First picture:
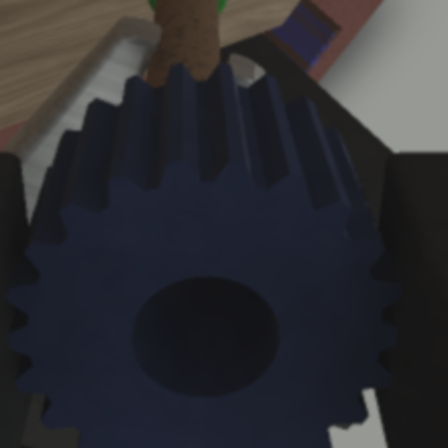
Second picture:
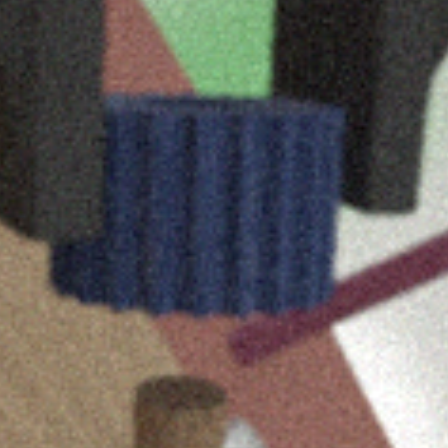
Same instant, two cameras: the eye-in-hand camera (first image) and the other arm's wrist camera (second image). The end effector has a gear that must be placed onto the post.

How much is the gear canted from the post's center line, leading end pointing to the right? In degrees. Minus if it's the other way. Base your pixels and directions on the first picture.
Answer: -1
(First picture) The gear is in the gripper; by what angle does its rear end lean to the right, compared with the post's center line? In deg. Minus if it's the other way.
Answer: 1
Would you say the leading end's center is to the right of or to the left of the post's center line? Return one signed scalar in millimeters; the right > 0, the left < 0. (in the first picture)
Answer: 2.6
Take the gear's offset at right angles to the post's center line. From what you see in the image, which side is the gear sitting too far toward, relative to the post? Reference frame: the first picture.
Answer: The right
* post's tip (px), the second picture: [181, 392]
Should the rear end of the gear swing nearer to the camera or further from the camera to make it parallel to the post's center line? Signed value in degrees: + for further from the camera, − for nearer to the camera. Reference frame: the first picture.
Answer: 6
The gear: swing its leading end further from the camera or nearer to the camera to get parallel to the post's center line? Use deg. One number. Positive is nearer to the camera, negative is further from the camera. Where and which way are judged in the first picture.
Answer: 6
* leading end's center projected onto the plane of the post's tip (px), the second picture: [185, 377]
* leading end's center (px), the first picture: [200, 209]
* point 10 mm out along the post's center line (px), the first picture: [177, 228]
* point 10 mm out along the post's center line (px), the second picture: [185, 314]
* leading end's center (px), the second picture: [191, 285]
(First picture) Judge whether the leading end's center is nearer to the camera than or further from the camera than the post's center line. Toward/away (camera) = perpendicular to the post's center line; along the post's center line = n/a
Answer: nearer
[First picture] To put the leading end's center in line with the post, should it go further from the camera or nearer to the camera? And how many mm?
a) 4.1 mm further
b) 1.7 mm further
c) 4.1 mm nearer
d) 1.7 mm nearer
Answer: a
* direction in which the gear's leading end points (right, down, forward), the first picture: [-0.02, -0.39, 0.92]
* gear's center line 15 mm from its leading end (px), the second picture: [193, 161]
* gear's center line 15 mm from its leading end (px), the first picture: [203, 291]
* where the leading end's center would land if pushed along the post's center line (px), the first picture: [200, 151]
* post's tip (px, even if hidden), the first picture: [179, 178]
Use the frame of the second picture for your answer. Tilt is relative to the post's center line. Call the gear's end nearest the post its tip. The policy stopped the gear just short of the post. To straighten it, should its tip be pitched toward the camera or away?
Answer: Its tip should be pitched away from the camera.
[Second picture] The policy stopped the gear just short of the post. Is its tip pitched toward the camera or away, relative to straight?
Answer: Its tip is pitched toward the camera.
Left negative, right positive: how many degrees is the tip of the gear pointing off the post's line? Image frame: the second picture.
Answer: 2°
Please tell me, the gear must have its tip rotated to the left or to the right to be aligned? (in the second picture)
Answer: To the left.
